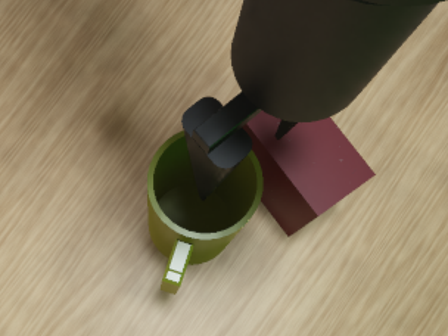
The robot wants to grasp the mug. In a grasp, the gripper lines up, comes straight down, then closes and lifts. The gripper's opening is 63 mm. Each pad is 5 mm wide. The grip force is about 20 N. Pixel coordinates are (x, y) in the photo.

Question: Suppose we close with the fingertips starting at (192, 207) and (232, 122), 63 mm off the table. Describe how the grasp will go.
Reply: It's held firmly, and lifts cleanly.
